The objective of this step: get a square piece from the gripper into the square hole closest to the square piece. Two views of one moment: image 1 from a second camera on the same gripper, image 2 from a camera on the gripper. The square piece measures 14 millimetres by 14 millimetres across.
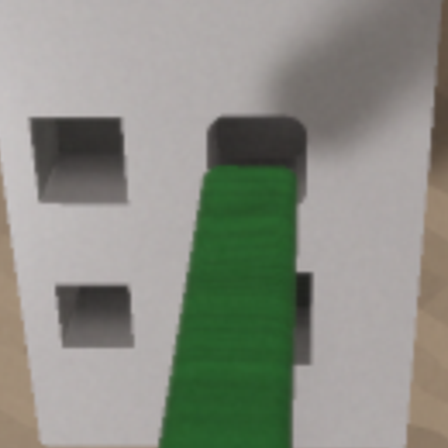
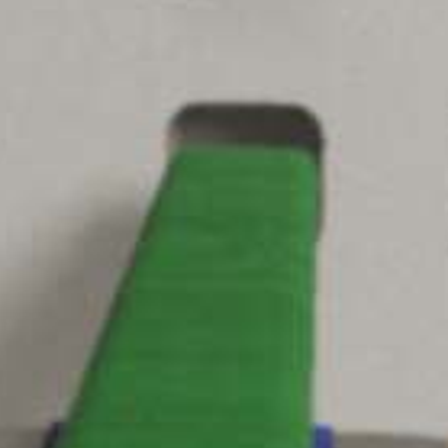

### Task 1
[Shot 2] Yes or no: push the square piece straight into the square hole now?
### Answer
Yes. It's lined up and straight, so slide it straight in.
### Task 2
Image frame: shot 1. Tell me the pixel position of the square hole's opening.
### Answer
[257, 164]
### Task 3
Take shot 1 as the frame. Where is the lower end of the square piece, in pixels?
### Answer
[250, 208]
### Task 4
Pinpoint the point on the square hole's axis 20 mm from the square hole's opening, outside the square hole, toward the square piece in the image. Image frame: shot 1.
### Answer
[252, 221]
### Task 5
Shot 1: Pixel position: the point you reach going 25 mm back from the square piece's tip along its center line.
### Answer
[243, 293]
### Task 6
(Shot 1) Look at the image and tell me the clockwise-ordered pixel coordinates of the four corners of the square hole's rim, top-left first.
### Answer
[205, 115], [308, 116], [306, 210], [209, 209]
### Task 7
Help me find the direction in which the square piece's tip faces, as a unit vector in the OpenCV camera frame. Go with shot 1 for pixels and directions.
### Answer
[0.02, -0.62, 0.78]
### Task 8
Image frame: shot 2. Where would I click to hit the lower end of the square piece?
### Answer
[241, 220]
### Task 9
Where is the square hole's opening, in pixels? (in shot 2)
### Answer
[244, 181]
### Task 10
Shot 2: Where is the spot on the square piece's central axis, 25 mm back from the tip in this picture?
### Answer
[229, 284]
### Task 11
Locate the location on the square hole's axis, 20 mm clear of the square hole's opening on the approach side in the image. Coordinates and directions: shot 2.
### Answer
[236, 223]
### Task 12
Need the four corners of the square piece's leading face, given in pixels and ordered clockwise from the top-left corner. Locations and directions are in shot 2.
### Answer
[174, 153], [309, 155], [307, 286], [175, 284]
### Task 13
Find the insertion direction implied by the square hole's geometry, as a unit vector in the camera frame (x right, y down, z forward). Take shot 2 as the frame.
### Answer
[0.01, -0.27, 0.96]
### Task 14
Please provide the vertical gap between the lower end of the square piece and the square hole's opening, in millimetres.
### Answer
16.9
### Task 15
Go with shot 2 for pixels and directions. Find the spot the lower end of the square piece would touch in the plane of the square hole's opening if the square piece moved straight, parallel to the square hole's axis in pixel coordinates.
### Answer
[248, 185]
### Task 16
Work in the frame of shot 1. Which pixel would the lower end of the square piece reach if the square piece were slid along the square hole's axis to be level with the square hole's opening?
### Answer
[254, 161]
